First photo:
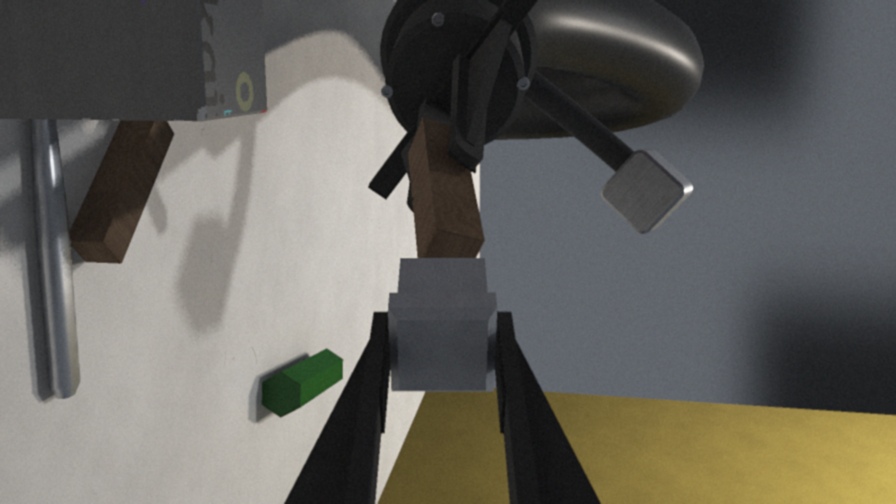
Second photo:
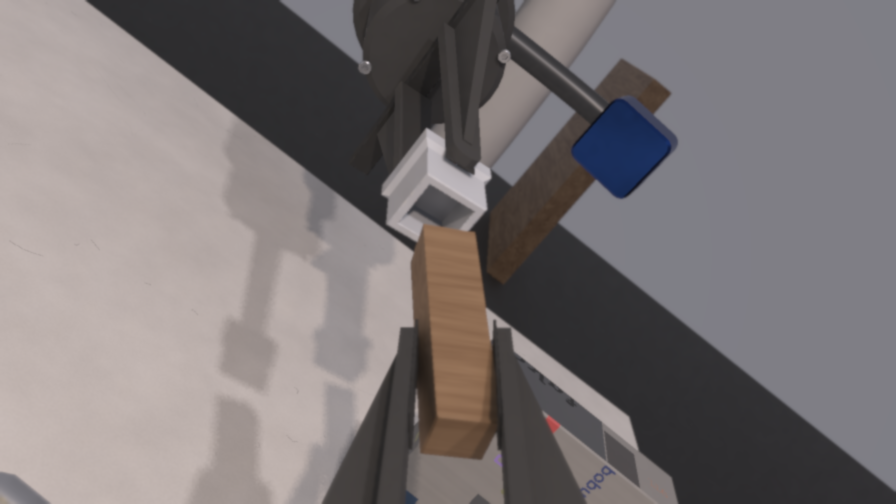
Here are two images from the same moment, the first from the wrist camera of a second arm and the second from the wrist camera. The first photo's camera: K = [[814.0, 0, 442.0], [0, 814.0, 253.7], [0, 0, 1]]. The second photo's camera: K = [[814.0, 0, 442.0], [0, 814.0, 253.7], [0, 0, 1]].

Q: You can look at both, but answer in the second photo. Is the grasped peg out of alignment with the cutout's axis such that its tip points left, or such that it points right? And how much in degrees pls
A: Left, 3°
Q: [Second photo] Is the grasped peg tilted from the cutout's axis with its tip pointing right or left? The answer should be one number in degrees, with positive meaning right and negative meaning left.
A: -3
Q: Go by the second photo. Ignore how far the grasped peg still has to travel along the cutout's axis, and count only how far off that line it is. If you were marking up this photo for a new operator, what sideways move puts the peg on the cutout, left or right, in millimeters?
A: Left, 1.3 mm
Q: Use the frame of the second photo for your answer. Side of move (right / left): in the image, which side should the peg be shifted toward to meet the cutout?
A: Left
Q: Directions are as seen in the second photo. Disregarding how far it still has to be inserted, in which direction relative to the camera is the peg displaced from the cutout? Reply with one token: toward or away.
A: toward
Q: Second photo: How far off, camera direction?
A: 1.8 mm too close to the camera.
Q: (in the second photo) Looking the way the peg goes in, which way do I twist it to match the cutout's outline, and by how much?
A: Clockwise, 21°
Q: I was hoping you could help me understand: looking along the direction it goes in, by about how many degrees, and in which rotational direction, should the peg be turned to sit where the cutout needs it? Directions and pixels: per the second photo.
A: 21° clockwise
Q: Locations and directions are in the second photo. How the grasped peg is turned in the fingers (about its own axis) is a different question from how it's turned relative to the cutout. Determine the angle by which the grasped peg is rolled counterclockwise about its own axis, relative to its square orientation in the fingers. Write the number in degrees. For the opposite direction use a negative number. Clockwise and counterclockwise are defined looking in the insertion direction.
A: -16
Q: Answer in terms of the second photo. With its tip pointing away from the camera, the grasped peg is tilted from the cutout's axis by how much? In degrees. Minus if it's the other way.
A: -8
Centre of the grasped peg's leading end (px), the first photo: (451, 255)
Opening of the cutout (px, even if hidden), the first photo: (442, 292)
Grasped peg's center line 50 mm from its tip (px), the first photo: (436, 152)
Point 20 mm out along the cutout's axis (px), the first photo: (442, 248)
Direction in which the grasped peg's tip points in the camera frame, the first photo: [0.08, 0.61, -0.79]
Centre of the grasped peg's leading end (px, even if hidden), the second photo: (442, 246)
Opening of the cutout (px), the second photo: (436, 217)
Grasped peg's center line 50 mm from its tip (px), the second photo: (457, 410)
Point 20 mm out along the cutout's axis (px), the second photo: (436, 260)
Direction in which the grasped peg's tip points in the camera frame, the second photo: [-0.06, -0.67, 0.74]
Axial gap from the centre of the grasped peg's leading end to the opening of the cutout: 16.5 mm
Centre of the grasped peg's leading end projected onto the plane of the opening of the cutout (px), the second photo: (441, 211)
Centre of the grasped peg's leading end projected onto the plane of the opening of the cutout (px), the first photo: (452, 292)
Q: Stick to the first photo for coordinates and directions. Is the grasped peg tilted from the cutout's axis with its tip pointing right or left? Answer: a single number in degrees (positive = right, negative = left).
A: 4
